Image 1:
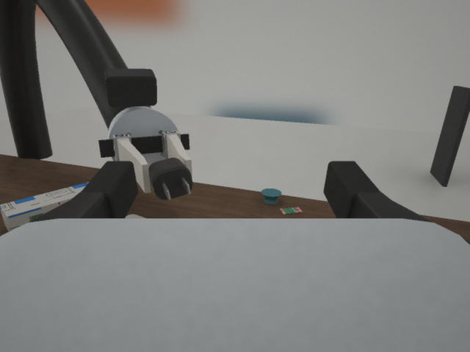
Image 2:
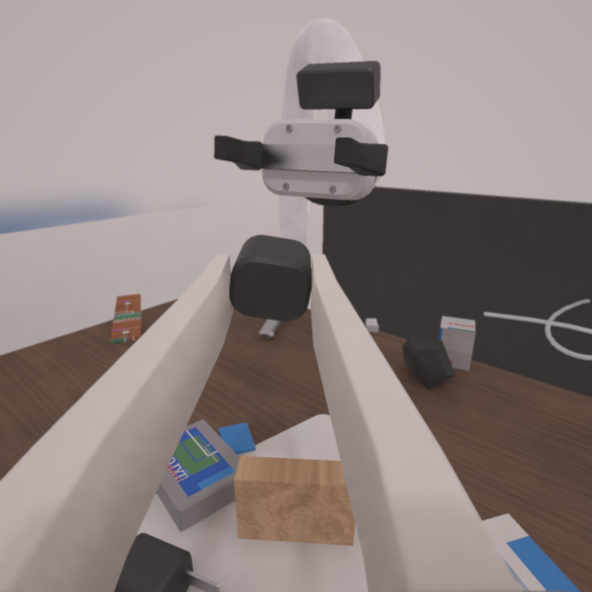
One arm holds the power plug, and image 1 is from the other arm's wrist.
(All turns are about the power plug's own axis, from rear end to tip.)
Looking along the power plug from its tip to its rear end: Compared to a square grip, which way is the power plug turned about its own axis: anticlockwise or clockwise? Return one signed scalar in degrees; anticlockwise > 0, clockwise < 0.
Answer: 9

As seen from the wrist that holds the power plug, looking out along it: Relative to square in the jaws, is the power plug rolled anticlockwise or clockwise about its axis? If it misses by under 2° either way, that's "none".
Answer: clockwise

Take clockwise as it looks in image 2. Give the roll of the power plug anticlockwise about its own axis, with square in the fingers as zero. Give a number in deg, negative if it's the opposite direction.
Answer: -9

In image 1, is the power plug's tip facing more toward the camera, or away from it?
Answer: toward

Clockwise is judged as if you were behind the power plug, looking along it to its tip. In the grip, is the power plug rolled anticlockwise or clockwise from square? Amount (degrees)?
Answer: clockwise, 9°
